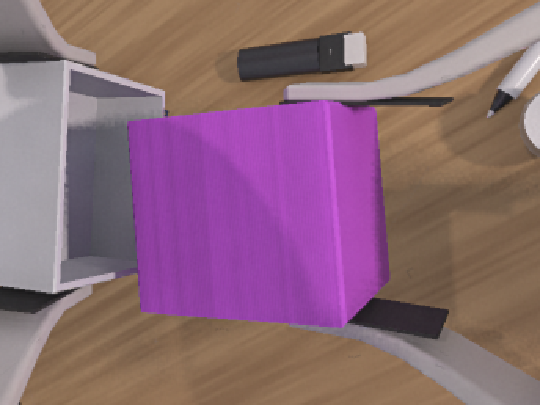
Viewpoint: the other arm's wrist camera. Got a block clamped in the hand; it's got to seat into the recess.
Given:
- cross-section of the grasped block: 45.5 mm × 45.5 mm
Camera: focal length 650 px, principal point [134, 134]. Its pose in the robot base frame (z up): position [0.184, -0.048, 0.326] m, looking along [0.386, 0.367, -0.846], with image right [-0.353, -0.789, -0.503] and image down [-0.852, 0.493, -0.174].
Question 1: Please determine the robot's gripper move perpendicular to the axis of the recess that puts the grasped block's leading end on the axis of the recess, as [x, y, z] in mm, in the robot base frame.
[4.5, -3.4, 16.7]
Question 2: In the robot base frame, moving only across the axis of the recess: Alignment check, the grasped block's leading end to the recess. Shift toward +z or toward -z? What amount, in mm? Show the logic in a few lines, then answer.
Move toward the bottom of the picture ≈ -6.8 mm, along [-0.86, 0.50, -0.07]
Move further from the camera ≈ -16.2 mm, along [0.08, 0.00, -1.00]
z: -6.8 × -0.07 + -16.2 × -1.0 = 16.7 mm
Answer: +z, 16.7 mm
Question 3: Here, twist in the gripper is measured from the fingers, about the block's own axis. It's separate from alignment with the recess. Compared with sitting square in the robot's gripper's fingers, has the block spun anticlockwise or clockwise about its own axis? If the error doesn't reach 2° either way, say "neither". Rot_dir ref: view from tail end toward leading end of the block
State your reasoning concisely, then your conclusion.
Across its leading end, its midline runs from [170, 125] to [182, 288]
Square in the fingers, that would run from [167, 125] to [186, 286]
So it's rolled about 6° clockwise
Answer: Clockwise
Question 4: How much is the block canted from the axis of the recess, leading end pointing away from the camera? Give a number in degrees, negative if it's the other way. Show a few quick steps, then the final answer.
If it were straight, the block would be seen about 66° from end-on
It's seen about 61° from end-on
Its tail end leans 66 - 61 = 5° nearer to the camera, so its leading end points further from the camera
Answer: 5
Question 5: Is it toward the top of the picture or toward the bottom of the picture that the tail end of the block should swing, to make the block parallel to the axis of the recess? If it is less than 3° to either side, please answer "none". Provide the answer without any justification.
Down
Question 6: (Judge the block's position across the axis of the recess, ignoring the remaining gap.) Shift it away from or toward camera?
Toward
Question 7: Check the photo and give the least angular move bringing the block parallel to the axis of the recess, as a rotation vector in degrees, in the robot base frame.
[4, -2, -4]
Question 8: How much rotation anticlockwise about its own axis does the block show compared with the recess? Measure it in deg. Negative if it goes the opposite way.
5
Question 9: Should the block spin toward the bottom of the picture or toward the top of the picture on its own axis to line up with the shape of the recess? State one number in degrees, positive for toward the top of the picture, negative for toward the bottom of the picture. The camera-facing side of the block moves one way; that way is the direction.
5
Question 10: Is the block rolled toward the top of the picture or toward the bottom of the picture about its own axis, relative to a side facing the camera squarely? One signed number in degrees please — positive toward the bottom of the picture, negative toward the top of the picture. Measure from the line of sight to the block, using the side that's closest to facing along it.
5
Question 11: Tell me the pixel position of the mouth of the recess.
[118, 177]
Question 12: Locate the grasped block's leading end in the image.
[176, 206]
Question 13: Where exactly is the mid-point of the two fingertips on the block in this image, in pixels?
[292, 201]
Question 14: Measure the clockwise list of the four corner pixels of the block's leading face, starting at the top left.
[127, 125], [206, 125], [217, 273], [140, 307]
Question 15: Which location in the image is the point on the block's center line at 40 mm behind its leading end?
[325, 203]
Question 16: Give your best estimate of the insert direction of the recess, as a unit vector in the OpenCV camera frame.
[-0.88, 0.00, 0.47]
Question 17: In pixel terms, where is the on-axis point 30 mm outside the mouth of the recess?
[230, 182]
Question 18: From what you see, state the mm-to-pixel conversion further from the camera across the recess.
1.9
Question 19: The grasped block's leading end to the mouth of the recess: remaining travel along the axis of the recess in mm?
9.3 mm
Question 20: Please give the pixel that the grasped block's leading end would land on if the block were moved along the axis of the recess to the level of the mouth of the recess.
[146, 204]
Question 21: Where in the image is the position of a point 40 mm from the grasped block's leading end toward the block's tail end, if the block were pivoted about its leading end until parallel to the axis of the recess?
[329, 216]
